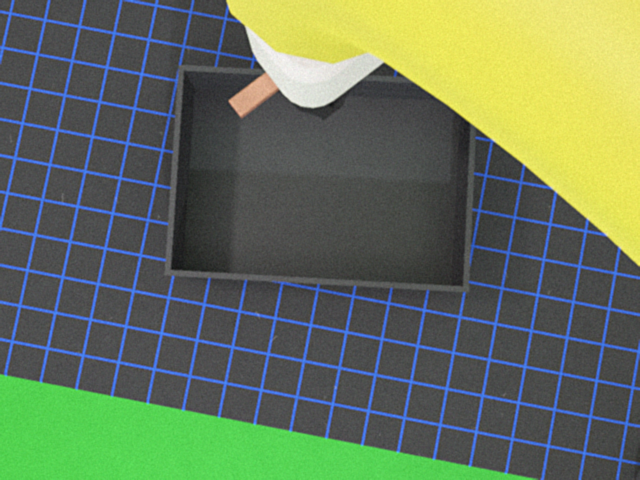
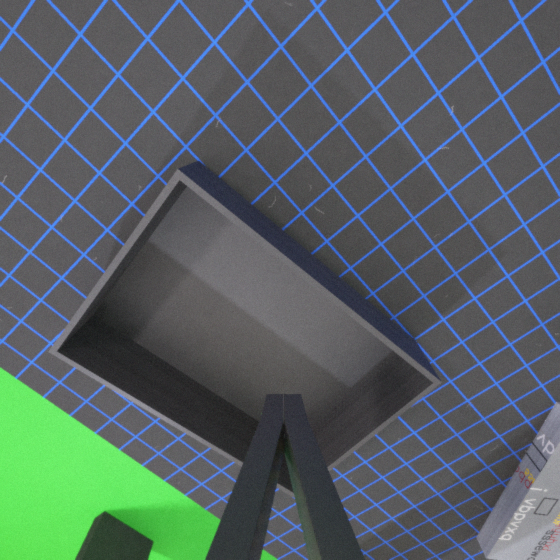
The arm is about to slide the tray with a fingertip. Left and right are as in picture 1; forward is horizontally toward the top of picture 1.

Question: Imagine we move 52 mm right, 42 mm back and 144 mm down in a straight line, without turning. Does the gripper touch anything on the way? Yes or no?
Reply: Yes
